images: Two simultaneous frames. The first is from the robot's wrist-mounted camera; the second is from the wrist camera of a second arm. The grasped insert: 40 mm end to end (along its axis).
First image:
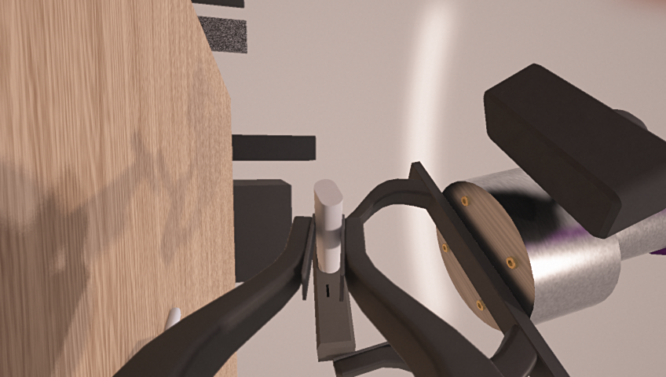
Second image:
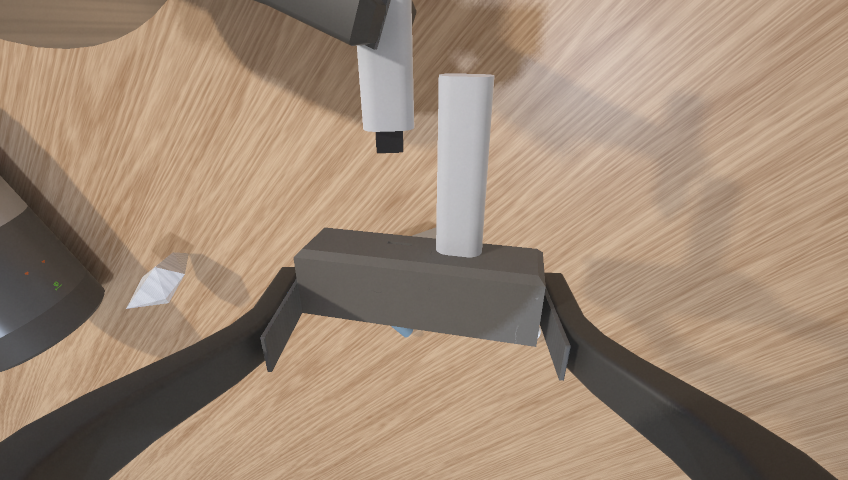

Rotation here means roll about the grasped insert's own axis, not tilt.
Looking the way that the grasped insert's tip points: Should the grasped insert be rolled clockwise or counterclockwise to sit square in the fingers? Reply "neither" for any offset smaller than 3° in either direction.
Clockwise

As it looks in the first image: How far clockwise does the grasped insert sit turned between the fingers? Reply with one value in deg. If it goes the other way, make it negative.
-26

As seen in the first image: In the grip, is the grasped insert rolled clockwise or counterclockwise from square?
Counterclockwise

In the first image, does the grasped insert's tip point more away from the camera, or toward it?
Away
